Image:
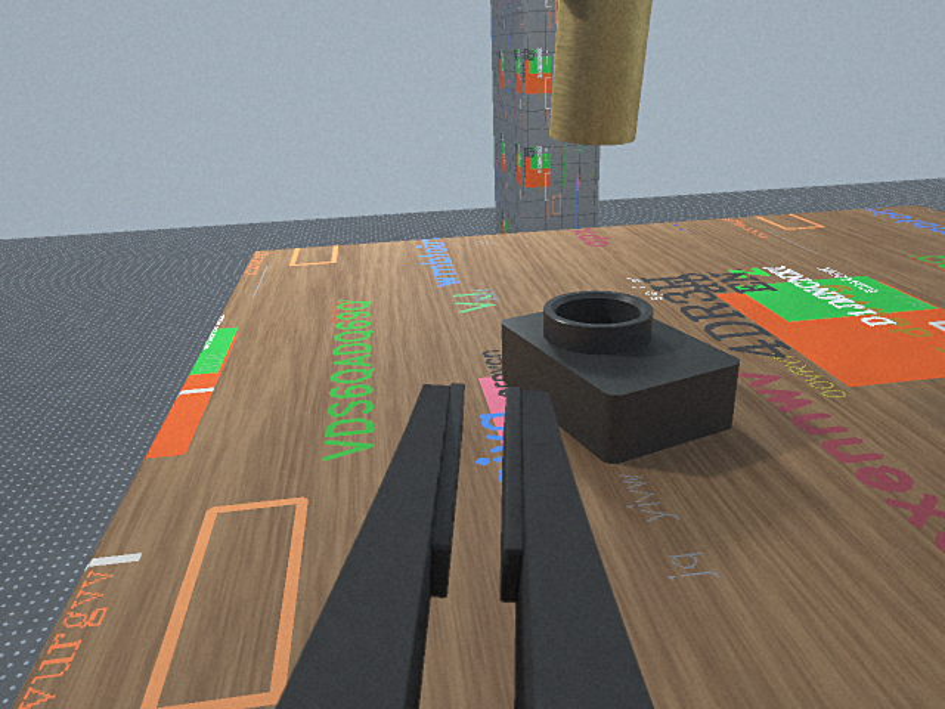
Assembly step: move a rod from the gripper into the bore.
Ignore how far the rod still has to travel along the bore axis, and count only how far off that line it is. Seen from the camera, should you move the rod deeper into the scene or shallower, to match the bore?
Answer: Shallower

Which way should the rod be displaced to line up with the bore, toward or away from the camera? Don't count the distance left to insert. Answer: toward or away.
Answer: toward

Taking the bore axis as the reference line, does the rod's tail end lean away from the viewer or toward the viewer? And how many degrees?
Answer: toward, 4 degrees

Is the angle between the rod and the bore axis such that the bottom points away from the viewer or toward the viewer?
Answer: away

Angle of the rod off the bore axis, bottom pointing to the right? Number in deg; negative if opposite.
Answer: -4

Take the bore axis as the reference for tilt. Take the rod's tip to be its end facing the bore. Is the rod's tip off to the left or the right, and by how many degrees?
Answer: The left, 4°
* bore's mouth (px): [597, 307]
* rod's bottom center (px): [591, 136]
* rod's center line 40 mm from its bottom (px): [603, 16]
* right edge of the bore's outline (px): [640, 308]
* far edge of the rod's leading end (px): [592, 129]
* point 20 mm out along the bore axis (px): [599, 258]
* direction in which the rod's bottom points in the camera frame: [-0.02, 0.88, 0.47]
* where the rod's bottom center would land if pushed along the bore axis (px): [586, 304]
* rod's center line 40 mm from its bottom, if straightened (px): [595, 16]
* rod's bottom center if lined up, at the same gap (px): [604, 137]
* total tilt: 5 degrees
